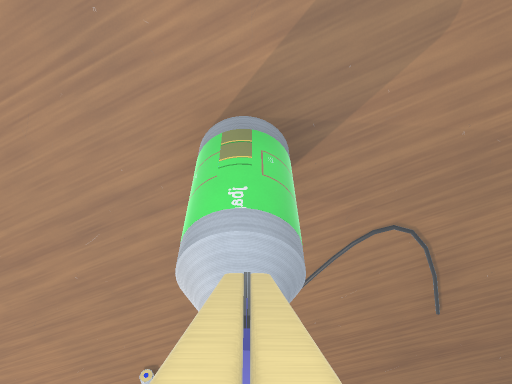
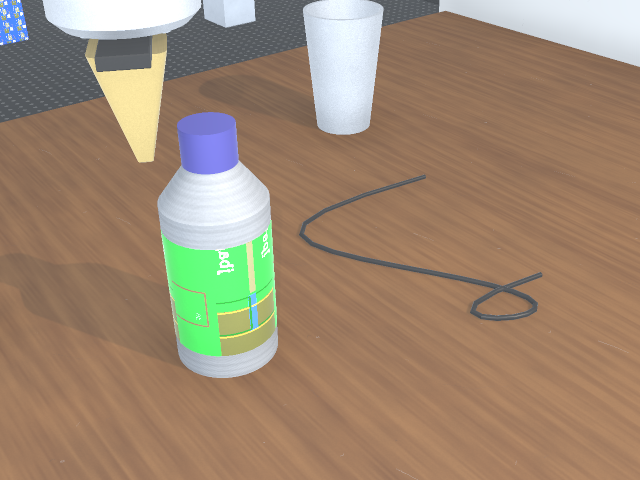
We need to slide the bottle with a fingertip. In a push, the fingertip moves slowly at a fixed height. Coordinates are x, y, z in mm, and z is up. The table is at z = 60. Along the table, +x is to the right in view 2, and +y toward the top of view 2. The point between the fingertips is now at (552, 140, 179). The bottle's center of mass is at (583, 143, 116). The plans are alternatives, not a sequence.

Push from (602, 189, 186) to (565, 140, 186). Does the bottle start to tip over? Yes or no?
Yes

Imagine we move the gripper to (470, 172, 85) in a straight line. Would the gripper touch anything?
No.
